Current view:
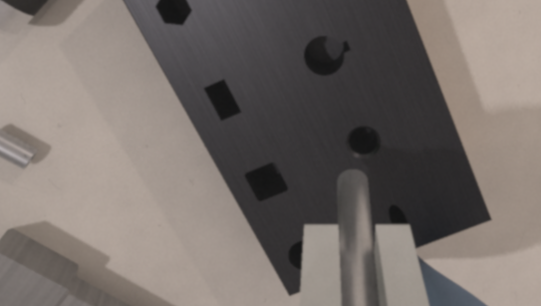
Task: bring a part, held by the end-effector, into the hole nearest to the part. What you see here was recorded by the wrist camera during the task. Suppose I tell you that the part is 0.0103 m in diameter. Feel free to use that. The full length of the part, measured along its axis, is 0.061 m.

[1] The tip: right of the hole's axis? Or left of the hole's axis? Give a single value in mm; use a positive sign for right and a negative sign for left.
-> -5
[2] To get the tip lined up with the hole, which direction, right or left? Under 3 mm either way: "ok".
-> right
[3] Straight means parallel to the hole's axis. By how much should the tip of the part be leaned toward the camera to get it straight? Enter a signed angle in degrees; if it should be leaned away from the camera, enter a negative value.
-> -11°
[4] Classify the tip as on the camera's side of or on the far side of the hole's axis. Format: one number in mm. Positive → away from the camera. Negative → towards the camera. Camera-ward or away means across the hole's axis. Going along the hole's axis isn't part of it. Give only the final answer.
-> 4
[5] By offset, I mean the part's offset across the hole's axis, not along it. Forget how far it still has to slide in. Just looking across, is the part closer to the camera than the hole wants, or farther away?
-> farther away
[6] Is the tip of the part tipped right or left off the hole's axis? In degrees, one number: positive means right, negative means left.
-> 1
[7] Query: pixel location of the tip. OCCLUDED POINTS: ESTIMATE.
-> (352, 179)
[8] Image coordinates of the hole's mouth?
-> (363, 142)
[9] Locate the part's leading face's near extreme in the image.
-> (351, 170)
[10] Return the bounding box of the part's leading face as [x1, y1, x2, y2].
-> [340, 170, 363, 188]
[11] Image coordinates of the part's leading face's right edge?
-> (363, 178)
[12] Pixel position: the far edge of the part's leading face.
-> (353, 188)
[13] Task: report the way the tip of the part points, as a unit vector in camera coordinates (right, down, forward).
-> [-0.01, -0.51, 0.86]
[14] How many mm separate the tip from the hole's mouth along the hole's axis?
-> 23 mm
